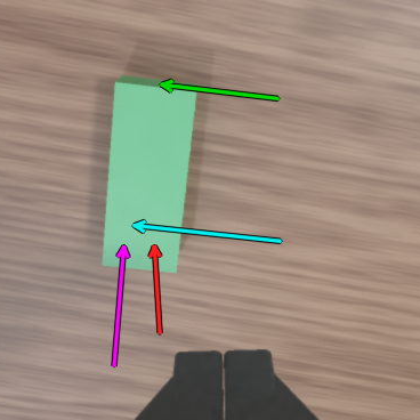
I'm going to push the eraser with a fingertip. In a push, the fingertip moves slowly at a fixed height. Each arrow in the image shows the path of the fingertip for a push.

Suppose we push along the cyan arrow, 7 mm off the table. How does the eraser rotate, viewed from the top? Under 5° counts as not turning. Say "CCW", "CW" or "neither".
CW
